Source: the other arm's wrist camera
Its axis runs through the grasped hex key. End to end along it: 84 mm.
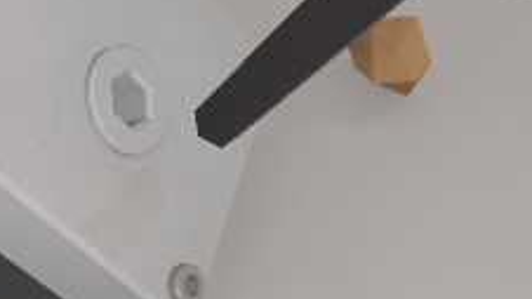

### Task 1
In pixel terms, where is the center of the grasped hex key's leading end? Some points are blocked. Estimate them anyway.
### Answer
(216, 124)
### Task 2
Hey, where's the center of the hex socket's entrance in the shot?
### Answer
(133, 99)
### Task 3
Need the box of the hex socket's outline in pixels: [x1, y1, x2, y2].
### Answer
[115, 74, 150, 125]
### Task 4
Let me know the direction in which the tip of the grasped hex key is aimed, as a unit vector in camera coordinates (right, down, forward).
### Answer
[-0.32, 0.28, 0.90]
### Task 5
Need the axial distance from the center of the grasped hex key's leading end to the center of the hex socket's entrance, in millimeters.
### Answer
10.8 mm
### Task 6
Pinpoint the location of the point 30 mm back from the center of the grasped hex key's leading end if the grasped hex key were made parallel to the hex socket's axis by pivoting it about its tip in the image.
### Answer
(404, 82)
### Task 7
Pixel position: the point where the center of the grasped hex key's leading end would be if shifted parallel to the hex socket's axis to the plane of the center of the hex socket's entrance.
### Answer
(162, 136)
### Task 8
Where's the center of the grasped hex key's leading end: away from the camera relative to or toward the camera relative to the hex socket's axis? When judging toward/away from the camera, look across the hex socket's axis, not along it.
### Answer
away
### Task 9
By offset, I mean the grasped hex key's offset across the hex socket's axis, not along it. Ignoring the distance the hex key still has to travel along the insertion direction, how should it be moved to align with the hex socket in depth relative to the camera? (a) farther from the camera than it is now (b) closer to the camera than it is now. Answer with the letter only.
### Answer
b
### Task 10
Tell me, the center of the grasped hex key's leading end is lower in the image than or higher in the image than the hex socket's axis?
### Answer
lower
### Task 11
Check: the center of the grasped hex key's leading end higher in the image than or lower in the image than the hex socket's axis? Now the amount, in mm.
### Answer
lower, 6.5 mm
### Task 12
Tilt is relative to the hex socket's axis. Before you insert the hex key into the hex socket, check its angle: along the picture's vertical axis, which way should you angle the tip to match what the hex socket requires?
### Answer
Up
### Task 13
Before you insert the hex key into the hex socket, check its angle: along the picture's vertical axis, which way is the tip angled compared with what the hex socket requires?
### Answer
Down
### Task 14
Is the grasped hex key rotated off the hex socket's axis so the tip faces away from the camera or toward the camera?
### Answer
away
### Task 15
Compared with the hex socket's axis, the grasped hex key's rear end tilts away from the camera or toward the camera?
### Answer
toward
